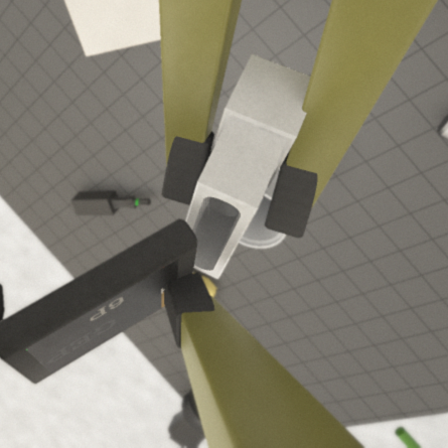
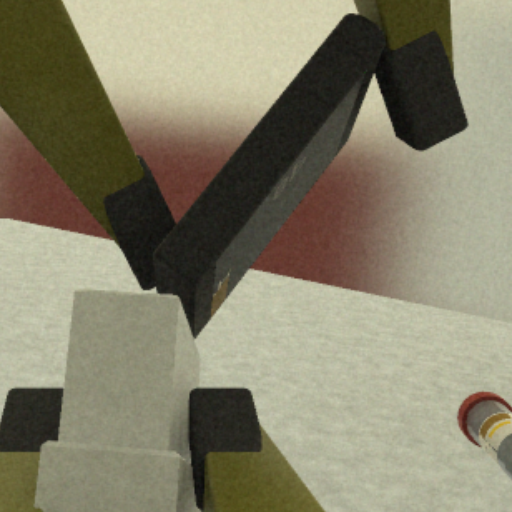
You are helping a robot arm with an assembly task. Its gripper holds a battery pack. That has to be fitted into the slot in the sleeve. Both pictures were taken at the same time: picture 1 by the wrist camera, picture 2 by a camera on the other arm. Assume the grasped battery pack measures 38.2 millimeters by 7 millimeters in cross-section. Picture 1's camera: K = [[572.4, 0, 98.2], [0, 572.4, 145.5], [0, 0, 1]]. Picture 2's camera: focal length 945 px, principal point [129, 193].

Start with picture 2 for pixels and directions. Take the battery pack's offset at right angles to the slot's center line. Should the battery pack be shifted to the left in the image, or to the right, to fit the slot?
It should be shifted to the left.
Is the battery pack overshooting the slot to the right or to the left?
right
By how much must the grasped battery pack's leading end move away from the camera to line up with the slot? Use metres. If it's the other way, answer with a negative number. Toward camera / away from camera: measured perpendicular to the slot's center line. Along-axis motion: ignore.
-0.005
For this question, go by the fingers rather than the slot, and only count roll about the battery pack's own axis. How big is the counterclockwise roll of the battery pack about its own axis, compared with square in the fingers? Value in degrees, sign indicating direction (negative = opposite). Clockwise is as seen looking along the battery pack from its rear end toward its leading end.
13
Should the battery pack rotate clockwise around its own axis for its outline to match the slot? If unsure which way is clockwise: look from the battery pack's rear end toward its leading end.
yes
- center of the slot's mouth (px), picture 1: [208, 238]
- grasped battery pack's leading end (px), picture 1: [186, 257]
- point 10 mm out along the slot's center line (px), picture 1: [191, 276]
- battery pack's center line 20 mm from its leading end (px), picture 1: [112, 301]
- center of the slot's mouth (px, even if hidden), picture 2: [147, 327]
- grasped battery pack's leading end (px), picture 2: [172, 305]
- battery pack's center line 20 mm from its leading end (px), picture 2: [254, 201]
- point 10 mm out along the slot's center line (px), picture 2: [153, 257]
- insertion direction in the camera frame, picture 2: [-0.09, 0.95, -0.31]
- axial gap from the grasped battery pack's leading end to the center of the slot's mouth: 0.004 m
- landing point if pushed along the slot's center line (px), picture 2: [170, 335]
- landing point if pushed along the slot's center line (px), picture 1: [194, 241]
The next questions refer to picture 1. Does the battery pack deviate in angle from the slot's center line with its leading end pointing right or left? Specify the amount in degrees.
33° right
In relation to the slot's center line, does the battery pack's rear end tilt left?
yes
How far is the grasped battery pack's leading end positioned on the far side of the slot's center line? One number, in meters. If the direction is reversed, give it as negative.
0.006
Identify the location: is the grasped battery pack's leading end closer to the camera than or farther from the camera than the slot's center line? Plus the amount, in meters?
0.006 m farther
